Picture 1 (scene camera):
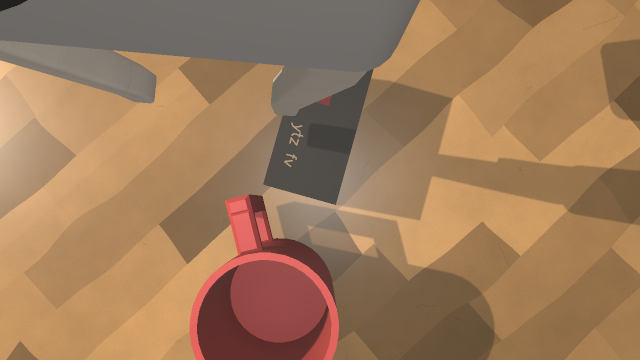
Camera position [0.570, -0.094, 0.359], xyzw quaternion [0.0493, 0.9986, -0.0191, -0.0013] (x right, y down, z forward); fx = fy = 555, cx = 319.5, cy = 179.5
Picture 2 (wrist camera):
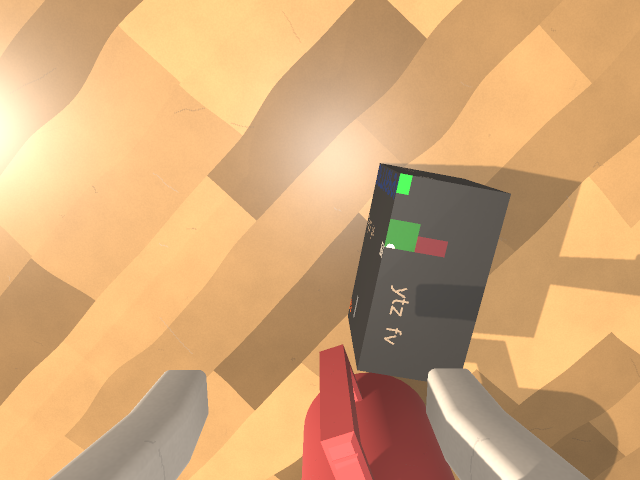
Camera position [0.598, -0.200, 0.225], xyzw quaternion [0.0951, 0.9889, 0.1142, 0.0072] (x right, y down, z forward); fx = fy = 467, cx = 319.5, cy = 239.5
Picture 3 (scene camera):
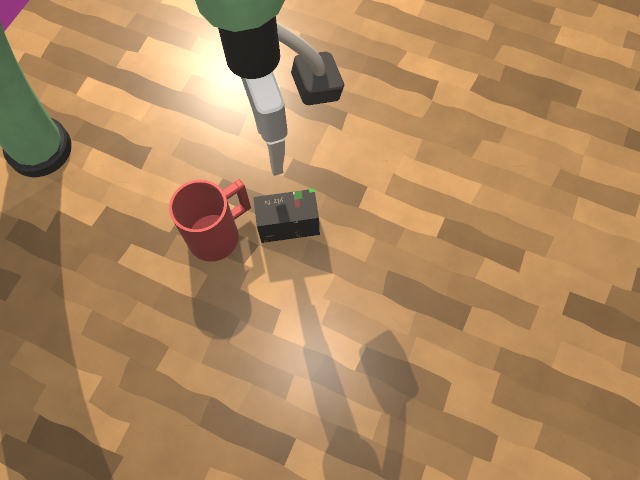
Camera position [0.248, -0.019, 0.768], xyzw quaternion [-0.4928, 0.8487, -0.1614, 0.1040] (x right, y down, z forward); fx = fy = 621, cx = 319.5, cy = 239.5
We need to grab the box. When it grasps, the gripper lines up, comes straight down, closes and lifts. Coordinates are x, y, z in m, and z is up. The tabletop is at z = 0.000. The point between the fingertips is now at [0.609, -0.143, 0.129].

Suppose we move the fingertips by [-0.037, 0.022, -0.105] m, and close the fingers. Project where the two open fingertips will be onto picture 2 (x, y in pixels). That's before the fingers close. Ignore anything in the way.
[351, 295] and [461, 295]

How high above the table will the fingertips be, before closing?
0.024 m

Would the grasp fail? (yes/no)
no
